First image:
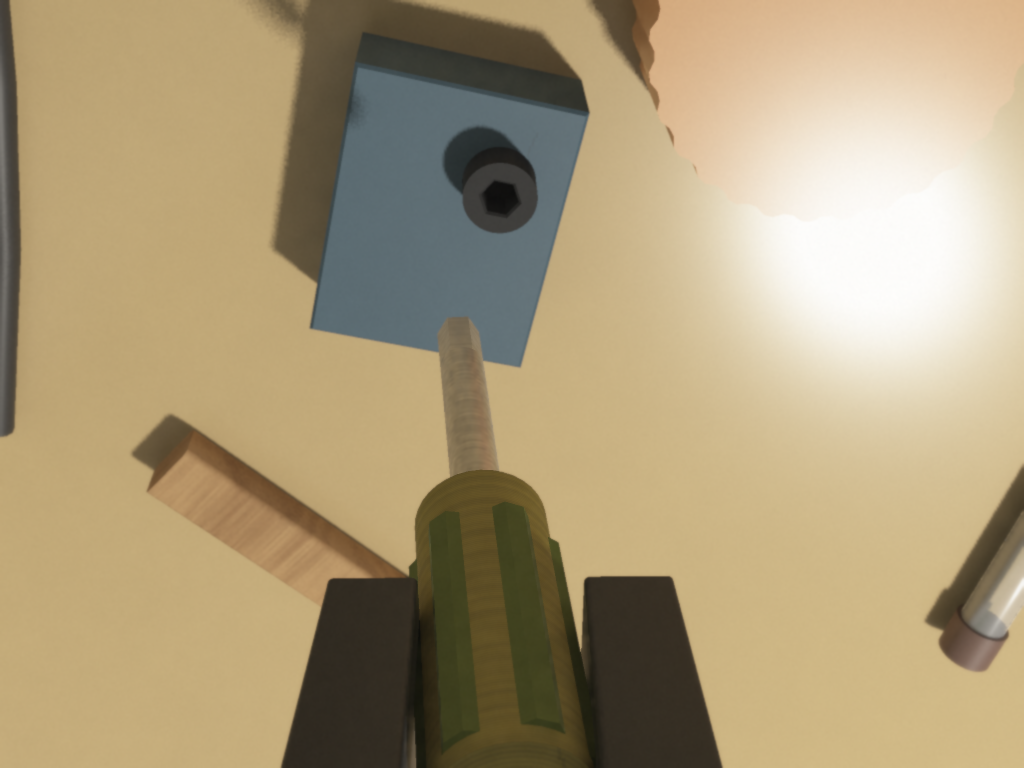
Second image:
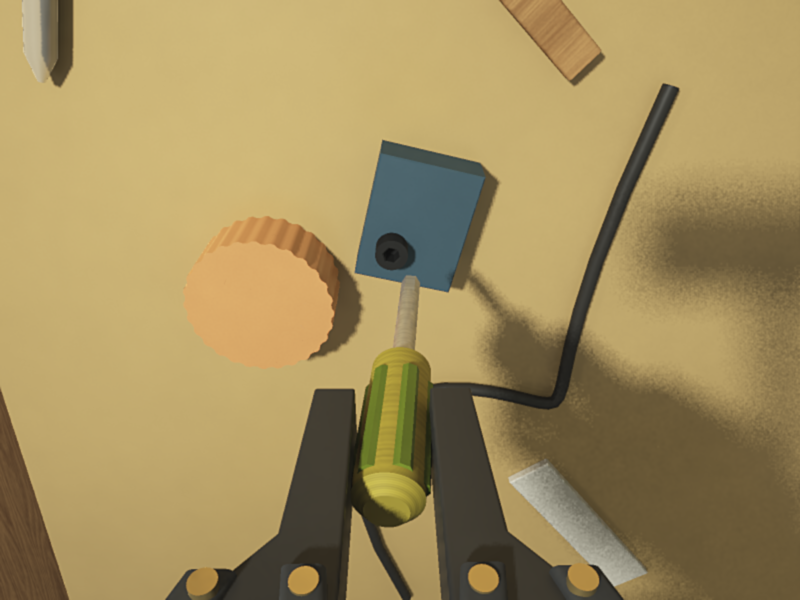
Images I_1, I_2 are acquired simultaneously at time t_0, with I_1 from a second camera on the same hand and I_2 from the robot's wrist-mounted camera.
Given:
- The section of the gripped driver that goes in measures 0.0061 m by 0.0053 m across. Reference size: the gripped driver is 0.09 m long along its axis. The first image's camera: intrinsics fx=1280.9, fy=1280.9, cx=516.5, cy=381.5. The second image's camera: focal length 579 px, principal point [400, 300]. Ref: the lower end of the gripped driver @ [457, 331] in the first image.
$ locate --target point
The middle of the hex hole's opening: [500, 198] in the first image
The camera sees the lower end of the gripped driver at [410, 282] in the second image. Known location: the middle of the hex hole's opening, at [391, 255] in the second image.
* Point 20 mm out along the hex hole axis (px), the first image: [503, 250]
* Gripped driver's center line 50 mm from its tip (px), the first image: [482, 542]
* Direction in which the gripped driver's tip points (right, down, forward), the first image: [-0.10, -0.51, 0.85]
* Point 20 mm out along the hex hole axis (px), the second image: [390, 281]
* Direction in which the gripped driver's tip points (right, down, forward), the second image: [0.07, -0.52, 0.85]
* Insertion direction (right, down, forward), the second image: [0.01, -0.52, 0.86]
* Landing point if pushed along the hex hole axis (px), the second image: [409, 239]
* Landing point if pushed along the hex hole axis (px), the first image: [458, 237]
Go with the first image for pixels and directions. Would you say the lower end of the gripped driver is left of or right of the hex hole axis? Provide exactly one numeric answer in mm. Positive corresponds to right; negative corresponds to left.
-7.0
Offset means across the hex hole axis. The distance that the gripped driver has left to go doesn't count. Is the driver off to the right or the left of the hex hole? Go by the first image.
It's off to the left.
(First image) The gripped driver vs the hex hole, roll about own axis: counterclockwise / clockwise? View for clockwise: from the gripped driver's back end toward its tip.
Counterclockwise
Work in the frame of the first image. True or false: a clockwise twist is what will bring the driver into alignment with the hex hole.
True
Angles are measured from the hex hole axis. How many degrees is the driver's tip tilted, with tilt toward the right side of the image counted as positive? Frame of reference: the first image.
-4°
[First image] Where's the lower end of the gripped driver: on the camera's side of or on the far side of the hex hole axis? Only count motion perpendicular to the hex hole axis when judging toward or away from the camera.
Far side
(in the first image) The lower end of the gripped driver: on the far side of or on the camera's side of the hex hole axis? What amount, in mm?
Far side, 6.9 mm
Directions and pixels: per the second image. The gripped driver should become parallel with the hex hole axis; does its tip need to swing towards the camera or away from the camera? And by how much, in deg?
0°
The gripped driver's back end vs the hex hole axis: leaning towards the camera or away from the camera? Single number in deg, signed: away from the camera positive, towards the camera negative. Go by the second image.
0
